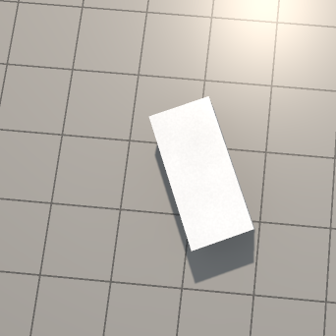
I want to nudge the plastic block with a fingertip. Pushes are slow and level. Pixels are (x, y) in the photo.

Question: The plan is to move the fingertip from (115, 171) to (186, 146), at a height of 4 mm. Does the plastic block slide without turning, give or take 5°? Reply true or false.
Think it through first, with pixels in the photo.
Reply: In the photo, it goes mostly right.
The center of mass is at (203, 174).
The push's line passes above the center of mass.
Pushing right, above the center of mass, turns it clockwise.
Answer: false
